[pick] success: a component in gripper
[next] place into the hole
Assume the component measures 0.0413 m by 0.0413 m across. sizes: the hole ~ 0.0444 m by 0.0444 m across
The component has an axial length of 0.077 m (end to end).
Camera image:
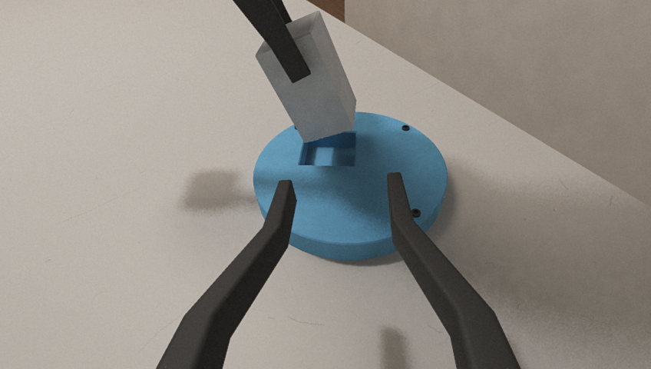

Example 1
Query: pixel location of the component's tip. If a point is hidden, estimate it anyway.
[331, 122]

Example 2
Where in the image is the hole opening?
[328, 147]

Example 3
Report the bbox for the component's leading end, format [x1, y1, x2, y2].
[306, 102, 355, 142]

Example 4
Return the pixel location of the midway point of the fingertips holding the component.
[297, 59]

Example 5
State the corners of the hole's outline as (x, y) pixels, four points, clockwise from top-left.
[306, 131], [355, 131], [354, 165], [299, 164]

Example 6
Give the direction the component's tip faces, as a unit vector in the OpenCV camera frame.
[0.39, 0.69, 0.61]

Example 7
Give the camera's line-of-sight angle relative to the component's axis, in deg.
61

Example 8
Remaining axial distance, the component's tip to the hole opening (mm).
21 mm

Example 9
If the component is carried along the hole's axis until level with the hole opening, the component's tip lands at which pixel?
[332, 142]

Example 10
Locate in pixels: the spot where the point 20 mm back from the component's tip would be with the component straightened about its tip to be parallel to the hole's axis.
[330, 100]

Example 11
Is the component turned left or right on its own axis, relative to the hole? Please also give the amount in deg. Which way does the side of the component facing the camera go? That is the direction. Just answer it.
1° left

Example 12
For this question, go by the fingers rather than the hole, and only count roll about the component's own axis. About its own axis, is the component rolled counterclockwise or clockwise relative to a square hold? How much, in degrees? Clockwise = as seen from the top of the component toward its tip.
15° clockwise

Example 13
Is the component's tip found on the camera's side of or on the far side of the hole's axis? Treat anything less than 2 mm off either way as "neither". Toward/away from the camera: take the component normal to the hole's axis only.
Far side

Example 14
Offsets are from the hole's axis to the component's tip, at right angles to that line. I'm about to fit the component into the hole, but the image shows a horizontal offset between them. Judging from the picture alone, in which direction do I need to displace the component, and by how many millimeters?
Left, 4 mm.

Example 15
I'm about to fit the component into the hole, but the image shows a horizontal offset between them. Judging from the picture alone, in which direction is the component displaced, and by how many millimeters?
Right, 4 mm.

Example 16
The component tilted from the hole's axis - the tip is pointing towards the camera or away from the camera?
Towards

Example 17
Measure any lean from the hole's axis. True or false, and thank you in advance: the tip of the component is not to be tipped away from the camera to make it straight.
False

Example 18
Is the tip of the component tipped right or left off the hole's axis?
Right

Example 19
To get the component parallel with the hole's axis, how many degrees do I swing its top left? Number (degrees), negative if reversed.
-20
